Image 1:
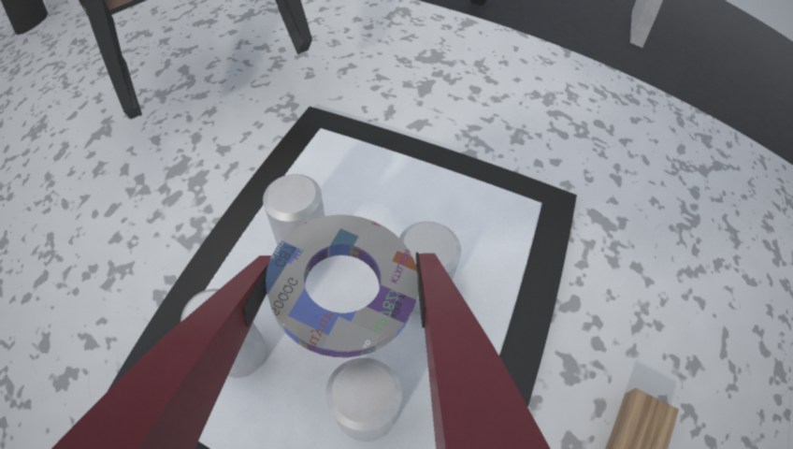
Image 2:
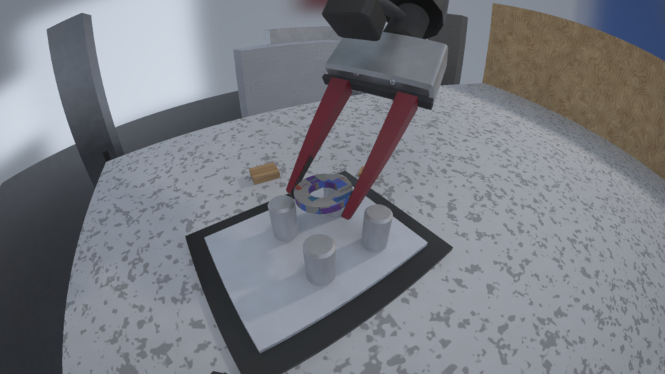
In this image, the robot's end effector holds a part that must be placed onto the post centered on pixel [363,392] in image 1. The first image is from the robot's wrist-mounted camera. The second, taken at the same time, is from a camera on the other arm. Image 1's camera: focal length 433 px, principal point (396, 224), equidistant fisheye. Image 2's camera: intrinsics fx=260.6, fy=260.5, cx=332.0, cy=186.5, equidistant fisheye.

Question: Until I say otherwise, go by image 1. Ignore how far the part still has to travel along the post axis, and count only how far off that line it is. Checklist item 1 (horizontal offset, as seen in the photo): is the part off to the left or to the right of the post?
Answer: Left
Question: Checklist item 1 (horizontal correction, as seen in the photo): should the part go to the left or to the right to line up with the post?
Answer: Right
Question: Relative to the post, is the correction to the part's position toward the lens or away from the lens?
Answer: Toward the lens
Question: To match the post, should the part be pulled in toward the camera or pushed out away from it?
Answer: Pulled in
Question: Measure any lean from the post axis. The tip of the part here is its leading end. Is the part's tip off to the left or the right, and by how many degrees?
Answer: The left, 5°
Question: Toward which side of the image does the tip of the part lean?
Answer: Left
